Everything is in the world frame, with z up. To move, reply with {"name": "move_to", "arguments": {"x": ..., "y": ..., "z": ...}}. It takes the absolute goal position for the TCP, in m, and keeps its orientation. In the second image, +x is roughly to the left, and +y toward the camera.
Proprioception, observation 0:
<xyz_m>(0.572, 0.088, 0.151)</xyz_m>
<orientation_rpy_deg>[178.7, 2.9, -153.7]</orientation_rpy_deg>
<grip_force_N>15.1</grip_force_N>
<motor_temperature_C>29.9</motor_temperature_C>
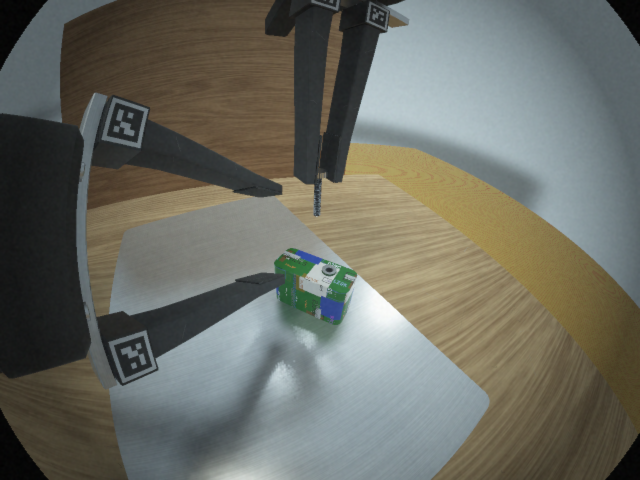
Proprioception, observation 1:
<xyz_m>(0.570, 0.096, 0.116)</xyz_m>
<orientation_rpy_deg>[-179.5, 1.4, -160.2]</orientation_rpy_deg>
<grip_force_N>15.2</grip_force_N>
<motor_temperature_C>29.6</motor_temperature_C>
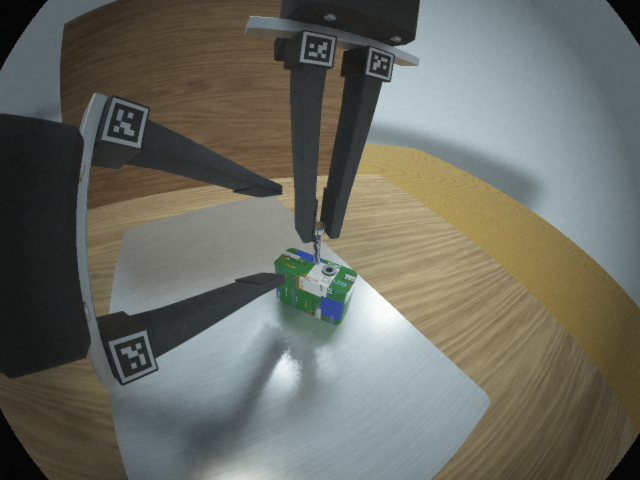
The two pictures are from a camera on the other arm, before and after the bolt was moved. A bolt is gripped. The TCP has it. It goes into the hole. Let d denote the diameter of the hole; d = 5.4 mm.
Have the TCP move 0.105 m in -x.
{"name": "move_to", "arguments": {"x": 0.465, "y": 0.096, "z": 0.116}}
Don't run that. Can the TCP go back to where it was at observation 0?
{"name": "move_to", "arguments": {"x": 0.572, "y": 0.088, "z": 0.151}}
